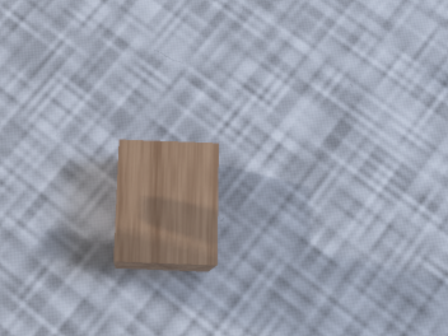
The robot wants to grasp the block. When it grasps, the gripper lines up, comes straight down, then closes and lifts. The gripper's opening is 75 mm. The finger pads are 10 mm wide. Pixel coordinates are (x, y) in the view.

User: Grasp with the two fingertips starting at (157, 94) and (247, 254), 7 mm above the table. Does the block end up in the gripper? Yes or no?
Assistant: No
